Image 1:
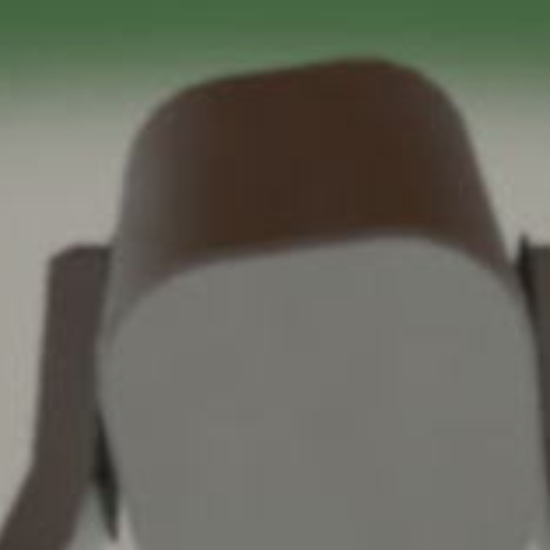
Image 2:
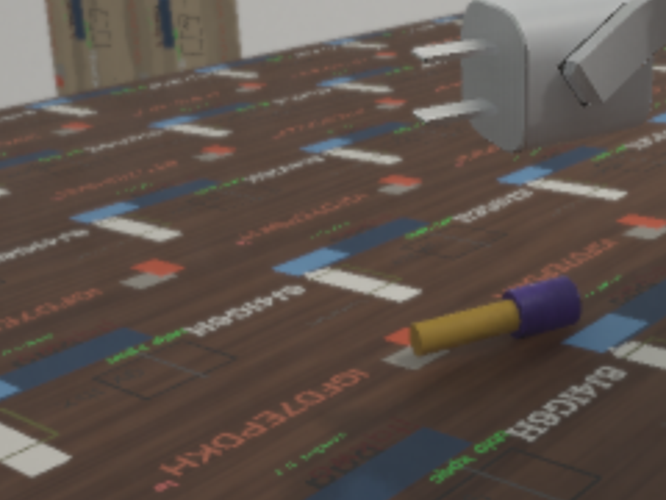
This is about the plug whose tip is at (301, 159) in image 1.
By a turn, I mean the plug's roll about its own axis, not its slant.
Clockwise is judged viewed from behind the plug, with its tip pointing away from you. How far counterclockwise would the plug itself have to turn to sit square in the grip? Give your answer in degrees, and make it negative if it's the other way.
-8
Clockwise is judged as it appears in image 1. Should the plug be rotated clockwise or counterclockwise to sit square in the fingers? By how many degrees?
clockwise, 8°
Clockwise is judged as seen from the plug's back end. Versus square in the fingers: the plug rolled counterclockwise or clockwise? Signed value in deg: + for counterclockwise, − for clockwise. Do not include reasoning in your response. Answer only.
8
